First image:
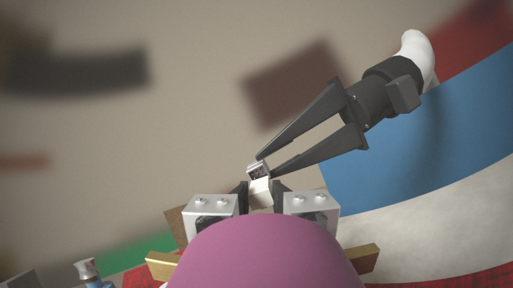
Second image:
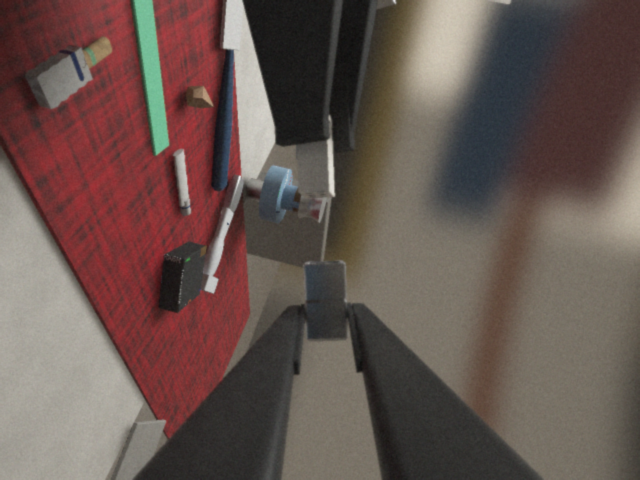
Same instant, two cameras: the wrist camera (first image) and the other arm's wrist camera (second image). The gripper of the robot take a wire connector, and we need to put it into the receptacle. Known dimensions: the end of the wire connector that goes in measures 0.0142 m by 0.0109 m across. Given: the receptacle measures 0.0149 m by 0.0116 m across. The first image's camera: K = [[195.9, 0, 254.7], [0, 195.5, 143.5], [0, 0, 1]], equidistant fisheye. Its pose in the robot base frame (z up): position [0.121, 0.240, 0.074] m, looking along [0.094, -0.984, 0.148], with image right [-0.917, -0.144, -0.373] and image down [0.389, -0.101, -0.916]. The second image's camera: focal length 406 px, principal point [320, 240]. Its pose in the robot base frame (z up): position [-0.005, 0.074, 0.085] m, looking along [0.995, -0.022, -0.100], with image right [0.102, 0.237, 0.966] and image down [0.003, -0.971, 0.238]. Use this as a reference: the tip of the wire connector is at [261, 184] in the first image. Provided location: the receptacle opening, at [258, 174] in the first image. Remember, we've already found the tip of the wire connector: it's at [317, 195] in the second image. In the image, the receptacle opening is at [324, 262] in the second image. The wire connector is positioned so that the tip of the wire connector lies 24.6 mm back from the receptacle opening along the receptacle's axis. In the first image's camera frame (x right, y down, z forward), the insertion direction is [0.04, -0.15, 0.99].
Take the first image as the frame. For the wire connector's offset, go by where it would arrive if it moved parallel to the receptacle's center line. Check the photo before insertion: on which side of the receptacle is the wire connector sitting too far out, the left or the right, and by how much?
The right, 3.4 mm

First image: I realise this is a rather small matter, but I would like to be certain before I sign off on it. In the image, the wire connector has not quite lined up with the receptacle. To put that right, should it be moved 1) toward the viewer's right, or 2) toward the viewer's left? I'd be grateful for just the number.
2

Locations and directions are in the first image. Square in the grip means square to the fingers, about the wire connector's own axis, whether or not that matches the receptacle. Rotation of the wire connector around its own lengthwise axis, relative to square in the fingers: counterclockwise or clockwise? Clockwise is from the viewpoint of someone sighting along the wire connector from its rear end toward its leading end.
Counterclockwise

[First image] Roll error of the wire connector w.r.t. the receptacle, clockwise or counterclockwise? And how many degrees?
Clockwise, 8 degrees

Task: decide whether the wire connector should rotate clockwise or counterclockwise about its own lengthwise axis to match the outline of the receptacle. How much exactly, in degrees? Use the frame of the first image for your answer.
Counterclockwise, 8 degrees

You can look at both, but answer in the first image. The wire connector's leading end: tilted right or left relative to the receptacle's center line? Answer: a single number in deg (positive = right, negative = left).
2

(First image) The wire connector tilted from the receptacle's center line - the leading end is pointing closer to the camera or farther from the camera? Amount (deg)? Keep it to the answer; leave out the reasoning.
Closer, 1 degree

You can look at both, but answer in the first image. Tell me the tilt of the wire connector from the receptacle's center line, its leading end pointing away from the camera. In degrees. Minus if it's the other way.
-1

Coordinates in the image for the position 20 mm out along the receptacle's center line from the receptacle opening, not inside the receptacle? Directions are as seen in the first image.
[257, 182]

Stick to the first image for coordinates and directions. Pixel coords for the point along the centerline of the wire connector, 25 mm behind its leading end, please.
[260, 198]

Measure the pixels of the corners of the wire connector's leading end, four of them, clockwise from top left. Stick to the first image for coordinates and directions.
[251, 181], [268, 175], [272, 187], [255, 193]

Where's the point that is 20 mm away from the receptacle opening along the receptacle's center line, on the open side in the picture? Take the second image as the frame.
[322, 208]

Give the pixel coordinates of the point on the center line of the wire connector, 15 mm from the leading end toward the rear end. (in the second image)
[315, 154]

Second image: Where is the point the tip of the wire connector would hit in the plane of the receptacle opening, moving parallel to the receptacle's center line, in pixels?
[319, 262]

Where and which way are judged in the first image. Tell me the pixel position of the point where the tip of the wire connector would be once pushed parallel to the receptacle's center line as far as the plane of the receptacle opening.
[262, 174]

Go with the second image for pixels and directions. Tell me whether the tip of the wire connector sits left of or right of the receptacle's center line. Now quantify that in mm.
Left, 1.7 mm

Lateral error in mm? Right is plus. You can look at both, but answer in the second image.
-1.7 mm
